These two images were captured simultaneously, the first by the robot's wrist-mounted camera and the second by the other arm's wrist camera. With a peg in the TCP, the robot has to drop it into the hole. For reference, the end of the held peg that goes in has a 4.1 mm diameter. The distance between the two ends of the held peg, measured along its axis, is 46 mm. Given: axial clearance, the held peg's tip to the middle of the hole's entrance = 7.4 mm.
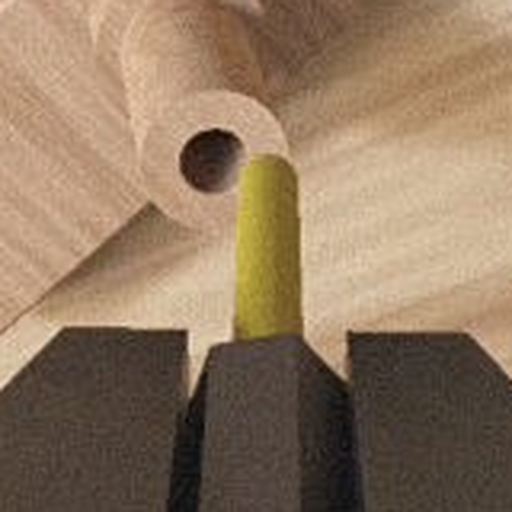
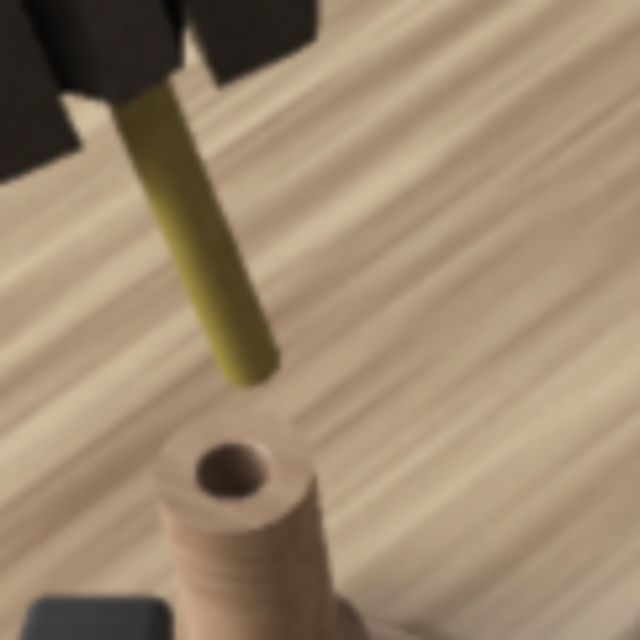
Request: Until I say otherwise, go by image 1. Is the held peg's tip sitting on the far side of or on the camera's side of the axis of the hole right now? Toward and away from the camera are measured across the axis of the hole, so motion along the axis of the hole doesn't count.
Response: Camera's side
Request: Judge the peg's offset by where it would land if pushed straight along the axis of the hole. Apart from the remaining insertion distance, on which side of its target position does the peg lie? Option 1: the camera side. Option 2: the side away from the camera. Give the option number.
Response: 1
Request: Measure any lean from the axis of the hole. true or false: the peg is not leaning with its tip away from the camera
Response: false
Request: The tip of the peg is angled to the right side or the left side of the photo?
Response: It is angled to the right side.
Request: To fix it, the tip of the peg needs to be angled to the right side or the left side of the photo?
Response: It needs to be angled to the left side.
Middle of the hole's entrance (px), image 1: x=215, y=162
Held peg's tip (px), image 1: x=268, y=182
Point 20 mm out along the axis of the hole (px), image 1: x=252, y=298
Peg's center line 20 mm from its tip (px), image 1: x=267, y=324
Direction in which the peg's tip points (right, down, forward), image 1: [-0.04, -0.58, 0.81]
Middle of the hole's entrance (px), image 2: x=233, y=470
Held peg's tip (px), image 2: x=251, y=364
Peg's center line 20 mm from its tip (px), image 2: x=163, y=152
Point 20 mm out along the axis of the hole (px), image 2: x=193, y=260
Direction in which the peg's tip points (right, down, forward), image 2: [0.22, 0.55, 0.80]
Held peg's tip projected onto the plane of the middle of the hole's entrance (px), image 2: x=264, y=438
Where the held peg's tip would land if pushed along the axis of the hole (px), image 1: x=254, y=137
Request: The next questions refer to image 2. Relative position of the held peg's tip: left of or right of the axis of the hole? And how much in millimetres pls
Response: 2.4 mm right
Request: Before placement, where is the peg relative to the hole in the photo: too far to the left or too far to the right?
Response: It's too far to the right.
